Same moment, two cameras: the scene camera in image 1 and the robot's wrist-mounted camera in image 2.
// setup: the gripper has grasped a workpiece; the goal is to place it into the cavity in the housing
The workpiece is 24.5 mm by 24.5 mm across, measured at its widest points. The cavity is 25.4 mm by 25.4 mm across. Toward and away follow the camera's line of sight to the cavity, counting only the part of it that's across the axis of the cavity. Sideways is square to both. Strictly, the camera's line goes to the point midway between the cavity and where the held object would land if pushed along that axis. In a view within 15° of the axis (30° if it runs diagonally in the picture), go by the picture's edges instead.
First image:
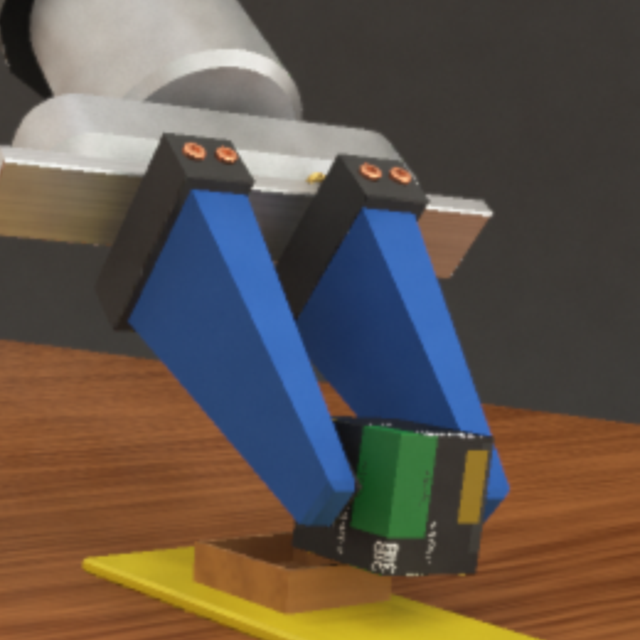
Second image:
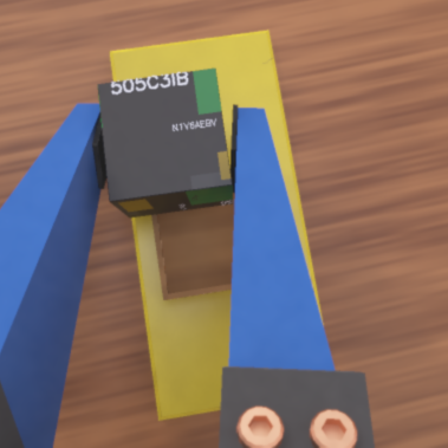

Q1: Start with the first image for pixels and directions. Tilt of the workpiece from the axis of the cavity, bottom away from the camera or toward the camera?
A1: toward

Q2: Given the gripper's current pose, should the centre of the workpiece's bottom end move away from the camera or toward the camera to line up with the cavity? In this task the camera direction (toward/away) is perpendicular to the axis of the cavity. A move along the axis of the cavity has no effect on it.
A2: away

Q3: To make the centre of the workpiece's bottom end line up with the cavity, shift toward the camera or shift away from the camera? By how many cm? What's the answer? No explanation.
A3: away, 0.78 cm

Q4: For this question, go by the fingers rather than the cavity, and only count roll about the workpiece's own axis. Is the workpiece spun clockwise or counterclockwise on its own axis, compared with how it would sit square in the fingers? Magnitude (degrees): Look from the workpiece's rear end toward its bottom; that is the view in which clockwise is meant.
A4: counterclockwise, 10 deg

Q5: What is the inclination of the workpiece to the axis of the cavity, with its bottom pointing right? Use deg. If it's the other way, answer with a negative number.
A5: -4

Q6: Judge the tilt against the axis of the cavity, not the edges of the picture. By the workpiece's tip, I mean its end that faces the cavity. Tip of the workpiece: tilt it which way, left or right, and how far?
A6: 4° to the right

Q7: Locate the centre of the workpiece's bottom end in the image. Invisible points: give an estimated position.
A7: [381, 560]

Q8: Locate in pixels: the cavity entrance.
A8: [291, 549]

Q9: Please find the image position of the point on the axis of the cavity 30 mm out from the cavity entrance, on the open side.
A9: [299, 407]

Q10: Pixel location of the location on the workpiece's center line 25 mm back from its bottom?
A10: [397, 436]

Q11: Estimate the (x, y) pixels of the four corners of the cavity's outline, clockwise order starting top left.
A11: [203, 542], [293, 532], [383, 557], [289, 569]

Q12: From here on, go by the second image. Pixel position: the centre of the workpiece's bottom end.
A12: [175, 160]

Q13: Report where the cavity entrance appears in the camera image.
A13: [213, 231]

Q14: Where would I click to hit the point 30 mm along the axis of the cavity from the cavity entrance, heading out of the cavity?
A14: [220, 215]

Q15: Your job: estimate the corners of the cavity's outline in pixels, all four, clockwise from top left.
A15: [152, 186], [257, 170], [275, 276], [168, 293]

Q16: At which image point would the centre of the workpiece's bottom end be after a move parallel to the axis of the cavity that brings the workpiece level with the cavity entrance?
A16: [175, 161]

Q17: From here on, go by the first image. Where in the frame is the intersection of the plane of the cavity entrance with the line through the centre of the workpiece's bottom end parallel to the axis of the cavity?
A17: [381, 566]

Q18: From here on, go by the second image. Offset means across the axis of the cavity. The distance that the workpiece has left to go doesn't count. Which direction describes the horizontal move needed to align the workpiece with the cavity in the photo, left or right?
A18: Right

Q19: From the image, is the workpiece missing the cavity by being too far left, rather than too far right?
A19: Yes
